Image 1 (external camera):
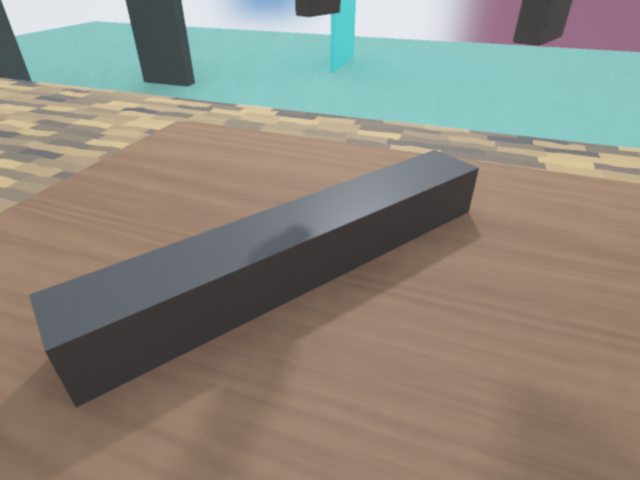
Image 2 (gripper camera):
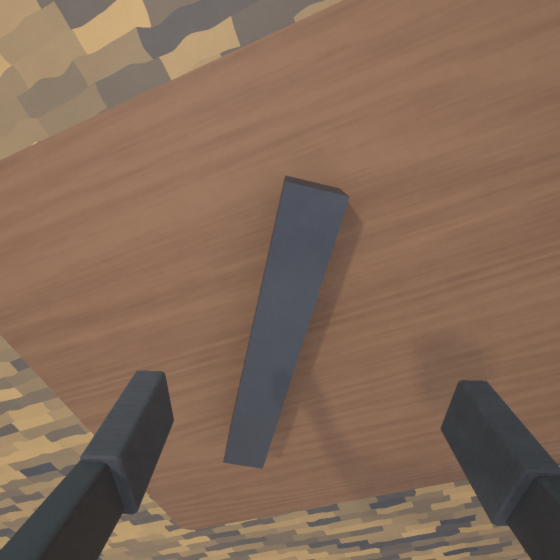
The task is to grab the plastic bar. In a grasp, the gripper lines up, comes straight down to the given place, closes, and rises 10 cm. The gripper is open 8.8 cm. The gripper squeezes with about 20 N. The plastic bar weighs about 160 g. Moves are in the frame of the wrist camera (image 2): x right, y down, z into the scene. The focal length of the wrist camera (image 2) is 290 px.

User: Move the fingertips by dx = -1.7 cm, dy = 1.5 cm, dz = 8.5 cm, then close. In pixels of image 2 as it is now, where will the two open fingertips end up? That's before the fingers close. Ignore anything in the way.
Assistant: [194, 365] and [338, 370]

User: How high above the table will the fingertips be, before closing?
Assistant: 3.0 cm

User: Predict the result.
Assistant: The fingers miss it, and close on air.

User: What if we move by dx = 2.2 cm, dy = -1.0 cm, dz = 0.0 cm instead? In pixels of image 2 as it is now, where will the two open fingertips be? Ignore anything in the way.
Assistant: [240, 366] and [518, 375]

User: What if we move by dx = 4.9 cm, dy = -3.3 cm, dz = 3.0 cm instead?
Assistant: [314, 291] and [523, 297]

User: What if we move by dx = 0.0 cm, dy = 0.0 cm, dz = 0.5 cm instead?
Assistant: [175, 391] and [439, 399]

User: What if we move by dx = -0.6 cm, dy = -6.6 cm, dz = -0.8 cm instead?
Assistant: [138, 182] and [441, 190]
